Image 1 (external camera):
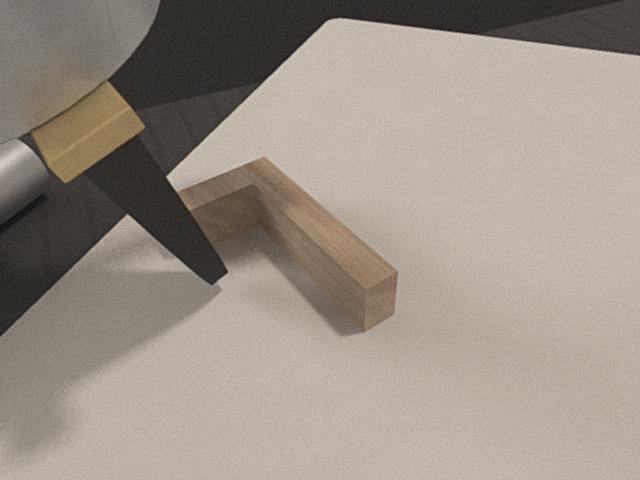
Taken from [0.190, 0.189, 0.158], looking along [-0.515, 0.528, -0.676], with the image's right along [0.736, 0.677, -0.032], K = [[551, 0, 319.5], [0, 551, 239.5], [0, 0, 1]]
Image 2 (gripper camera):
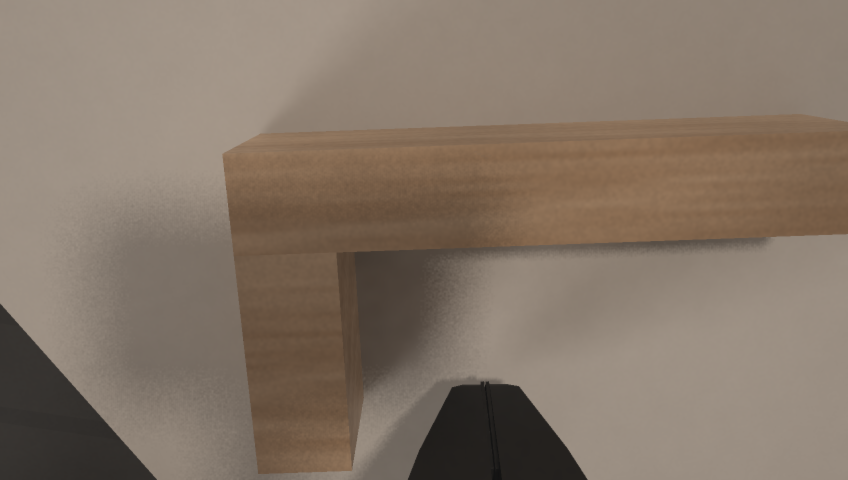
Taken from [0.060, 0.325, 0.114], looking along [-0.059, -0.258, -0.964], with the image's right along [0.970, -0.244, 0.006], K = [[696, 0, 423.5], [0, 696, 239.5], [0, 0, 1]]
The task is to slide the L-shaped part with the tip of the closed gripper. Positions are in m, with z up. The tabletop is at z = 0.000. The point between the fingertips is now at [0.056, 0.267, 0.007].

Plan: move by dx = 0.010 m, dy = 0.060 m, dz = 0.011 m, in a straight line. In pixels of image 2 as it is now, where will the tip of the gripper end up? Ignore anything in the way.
[462, 21]

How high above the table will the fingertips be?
0.018 m

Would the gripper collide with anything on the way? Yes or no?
Yes
